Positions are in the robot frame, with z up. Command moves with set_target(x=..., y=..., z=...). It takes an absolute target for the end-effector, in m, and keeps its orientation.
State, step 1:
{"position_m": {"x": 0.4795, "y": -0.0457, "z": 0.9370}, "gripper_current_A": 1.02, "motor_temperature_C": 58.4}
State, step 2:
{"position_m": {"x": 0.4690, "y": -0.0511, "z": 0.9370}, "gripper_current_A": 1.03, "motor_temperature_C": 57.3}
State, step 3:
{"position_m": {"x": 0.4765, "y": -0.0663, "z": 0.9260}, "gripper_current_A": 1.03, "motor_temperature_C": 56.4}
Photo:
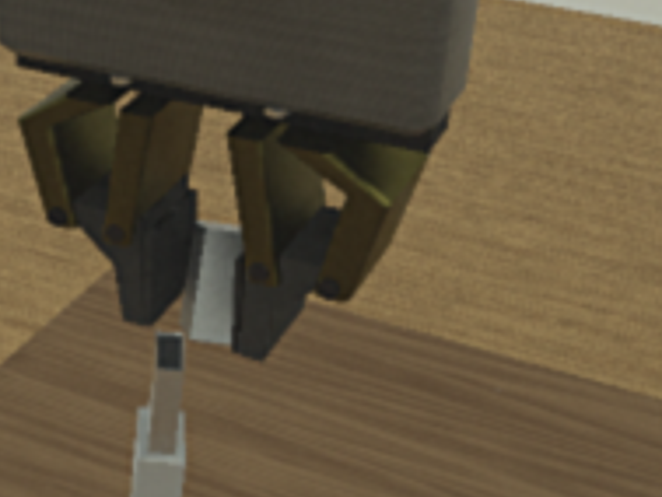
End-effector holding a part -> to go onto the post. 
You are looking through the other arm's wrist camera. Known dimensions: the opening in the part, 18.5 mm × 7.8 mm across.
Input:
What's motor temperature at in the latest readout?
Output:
56.4 C
